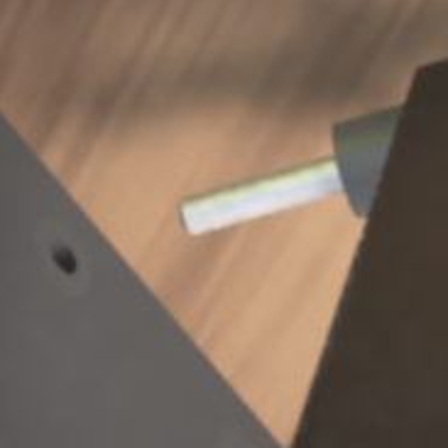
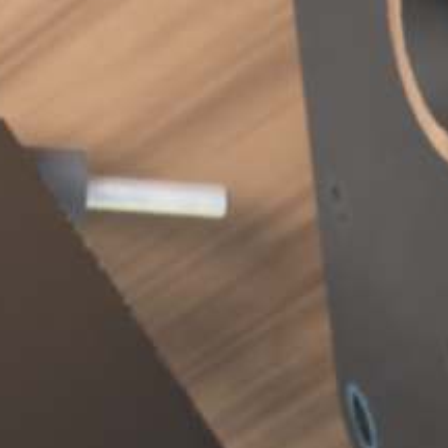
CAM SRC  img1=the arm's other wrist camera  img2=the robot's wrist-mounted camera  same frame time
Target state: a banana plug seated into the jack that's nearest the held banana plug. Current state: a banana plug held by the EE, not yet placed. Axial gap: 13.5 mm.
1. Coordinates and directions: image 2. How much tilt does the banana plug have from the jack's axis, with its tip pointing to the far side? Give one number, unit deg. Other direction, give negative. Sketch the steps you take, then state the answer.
If it were straight, the banana plug would be seen about 80° from end-on
It's seen about 72° from end-on
Its rear end leans 80 - 72 = 8° to the near side, so its tip points to the far side
So: +8
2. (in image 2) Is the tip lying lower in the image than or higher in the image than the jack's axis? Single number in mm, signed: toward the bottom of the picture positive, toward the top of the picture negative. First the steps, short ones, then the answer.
Tip at (226, 201), jack at (339, 204)
Gap along the axis ≈ 13.5 mm
Pushed straight in, it lands at (337, 180)
Its miss has a component of 24.2 px toward the top of the picture
Scale that way ≈ 8.42 px/mm
Offset = 24.2 / 8.42 = 2.9 mm
So: -2.9
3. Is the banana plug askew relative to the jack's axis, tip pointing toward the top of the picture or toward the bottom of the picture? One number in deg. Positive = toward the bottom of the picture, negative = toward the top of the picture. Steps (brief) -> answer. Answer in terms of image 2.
Tip at (226, 201)
20 mm back along its center line: (63, 190)
If it were straight, that would be at (64, 232)
The difference has a component of 41.4 px toward the top of the picture
At about 8.31 px/mm, that's 41.4 / 8.31 = 5.0 mm
Its rear end leans asin(5.0 / 20) = 14° that way, so its tip points toward the bottom of the picture
So: +14
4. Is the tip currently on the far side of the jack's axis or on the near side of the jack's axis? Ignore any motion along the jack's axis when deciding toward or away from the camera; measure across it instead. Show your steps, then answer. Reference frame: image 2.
Image 2: tip at (226, 201), jack at (339, 204)
Image 1: tip at (183, 217), jack at (63, 256)
Let g be the gap along the axis, d the offset away from image 2's camera, and s the offset downward in image 2
s ≈ -2.9 mm
In image 2 it looks 12.6 mm out along the axis: 0.97 g + 0.25 d = 12.6
In image 1 it looks 3.3 mm across the axis (down is positive): -0.76 d - 0.65 s = 3.3
Solving: g = 13.5 mm, d = -1.9 mm
So: Near side
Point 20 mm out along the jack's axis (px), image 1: (214, 160)
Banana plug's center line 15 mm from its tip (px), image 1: (319, 178)
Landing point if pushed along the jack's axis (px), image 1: (82, 280)
